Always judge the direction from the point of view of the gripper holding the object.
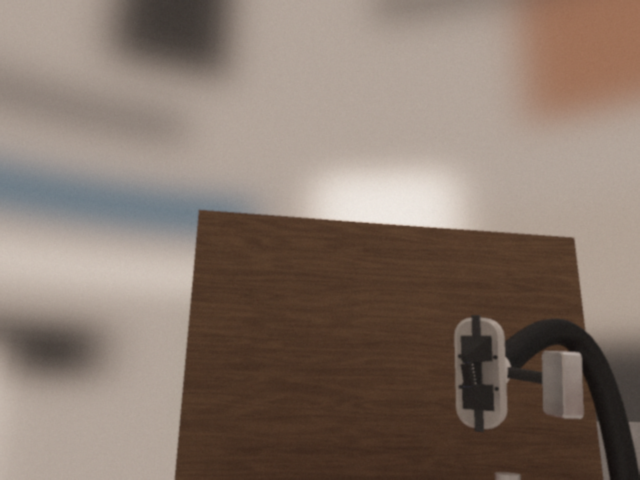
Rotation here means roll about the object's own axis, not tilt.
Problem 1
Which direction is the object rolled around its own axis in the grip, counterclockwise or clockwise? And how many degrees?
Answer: Clockwise, 6 deg

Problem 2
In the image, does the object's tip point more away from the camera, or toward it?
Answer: Toward
